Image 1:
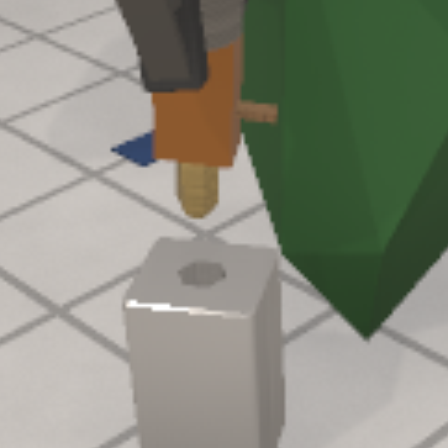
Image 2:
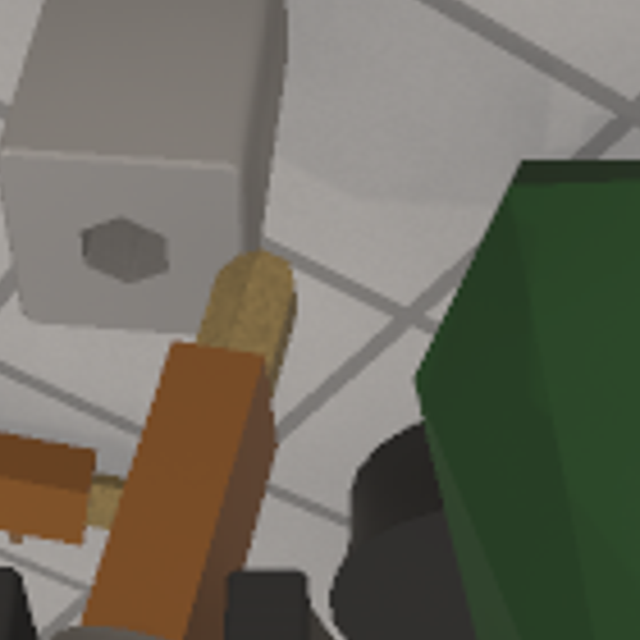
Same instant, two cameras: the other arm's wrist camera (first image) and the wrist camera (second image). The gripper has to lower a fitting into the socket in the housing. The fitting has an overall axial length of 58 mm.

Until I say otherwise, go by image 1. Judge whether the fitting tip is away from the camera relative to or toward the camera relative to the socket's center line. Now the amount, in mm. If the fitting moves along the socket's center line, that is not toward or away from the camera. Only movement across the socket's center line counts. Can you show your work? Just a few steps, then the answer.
Image 1: tip at (197,210), socket at (202,273)
Image 2: tip at (265,267), socket at (124,251)
Let g be the gap along the axis, d the offset away from image 1's camera, and s the offset to the right in image 1
s ≈ 0.0 mm
In image 1 it looks 10.3 mm out along the axis: 0.84 g + 0.54 d = 10.3
In image 2 it looks 10.9 mm across the axis (right is positive): 0.86 d + 0.51 s = 10.9
Solving: g = 4.1 mm, d = 12.7 mm
=> away, 12.7 mm
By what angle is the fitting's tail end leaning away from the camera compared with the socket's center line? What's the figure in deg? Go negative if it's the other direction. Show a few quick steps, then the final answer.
If it were straight, the fitting would be seen about 60° from end-on
It's seen about 50° from end-on
Its tail end leans 60 - 50 = 10° toward the camera, so its tip points away from the camera
=> -10
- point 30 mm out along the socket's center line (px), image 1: (190,100)
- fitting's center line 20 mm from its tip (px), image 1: (197,109)
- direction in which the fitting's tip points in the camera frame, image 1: [-0.07, 0.77, 0.64]
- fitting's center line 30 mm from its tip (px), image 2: (162,609)
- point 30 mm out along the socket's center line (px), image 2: (60,561)
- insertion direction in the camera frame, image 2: [0.04, -0.65, 0.76]
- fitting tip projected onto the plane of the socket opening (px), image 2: (270,228)
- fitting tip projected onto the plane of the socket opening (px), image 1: (199,232)
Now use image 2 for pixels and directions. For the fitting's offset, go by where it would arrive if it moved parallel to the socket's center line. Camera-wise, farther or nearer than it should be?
Nearer
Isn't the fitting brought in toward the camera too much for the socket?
Yes
